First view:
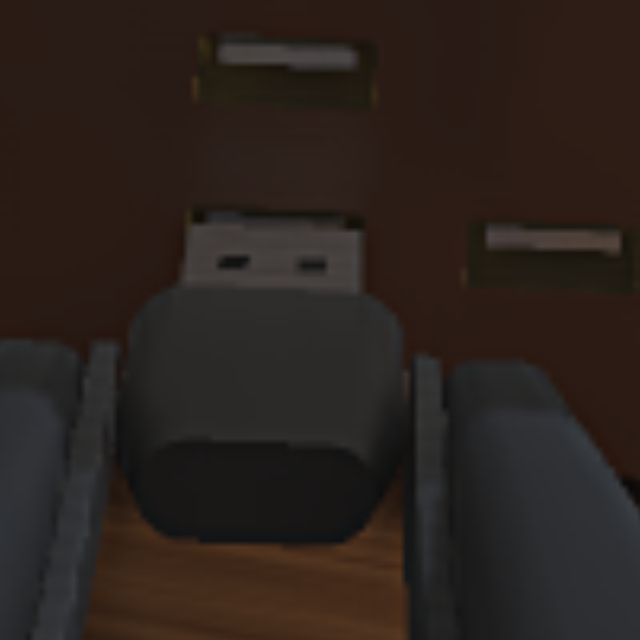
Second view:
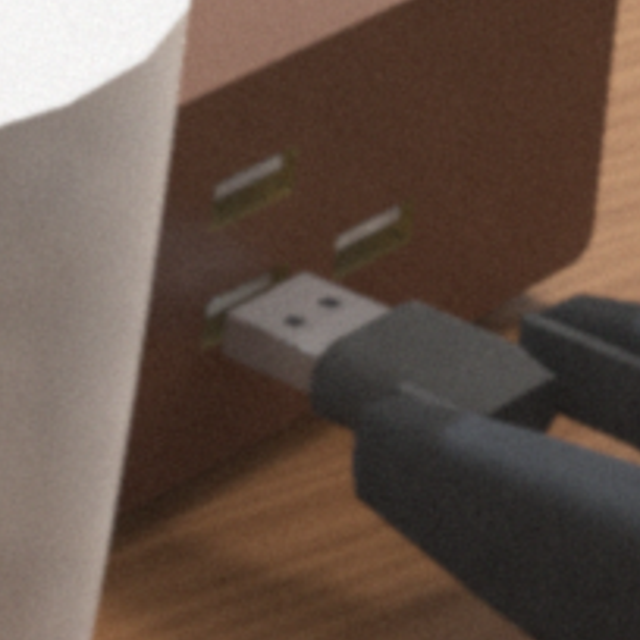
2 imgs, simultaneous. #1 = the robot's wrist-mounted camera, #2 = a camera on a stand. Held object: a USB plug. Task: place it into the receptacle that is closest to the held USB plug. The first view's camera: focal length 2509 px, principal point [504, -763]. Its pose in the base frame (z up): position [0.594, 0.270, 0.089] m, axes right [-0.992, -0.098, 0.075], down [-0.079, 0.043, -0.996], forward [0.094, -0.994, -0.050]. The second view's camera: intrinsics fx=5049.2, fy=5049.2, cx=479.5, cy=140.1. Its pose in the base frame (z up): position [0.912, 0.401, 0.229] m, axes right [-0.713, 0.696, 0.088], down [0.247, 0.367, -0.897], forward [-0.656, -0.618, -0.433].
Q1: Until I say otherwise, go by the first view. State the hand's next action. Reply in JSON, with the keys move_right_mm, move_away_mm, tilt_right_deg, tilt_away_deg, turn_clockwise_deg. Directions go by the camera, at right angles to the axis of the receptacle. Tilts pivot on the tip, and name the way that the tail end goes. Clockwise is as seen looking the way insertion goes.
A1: {"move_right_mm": 0.0, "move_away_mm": 0.1, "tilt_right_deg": 0, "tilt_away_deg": 0, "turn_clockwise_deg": 0}
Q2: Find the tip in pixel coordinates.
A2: [273, 257]
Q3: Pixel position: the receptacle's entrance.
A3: [274, 244]
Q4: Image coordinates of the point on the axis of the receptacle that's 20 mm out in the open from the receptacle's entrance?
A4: [264, 390]
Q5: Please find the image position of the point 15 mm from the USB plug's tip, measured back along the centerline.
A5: [265, 365]
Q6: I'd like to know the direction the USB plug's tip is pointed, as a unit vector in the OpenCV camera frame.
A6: [-0.06, -0.06, 1.00]
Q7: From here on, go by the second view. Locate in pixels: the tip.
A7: [262, 312]
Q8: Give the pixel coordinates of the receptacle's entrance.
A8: [245, 305]
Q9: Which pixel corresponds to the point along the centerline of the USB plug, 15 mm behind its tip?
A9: [389, 368]
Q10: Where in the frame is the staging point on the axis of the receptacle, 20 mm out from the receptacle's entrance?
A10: [415, 379]
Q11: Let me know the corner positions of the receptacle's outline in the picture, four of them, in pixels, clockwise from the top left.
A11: [205, 304], [288, 261], [284, 307], [201, 351]
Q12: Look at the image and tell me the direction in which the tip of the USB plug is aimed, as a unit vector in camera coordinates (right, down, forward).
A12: [-0.80, -0.32, 0.51]
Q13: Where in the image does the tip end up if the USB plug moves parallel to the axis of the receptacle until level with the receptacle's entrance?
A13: [245, 305]
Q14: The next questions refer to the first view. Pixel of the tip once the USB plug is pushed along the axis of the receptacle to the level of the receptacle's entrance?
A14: [274, 243]
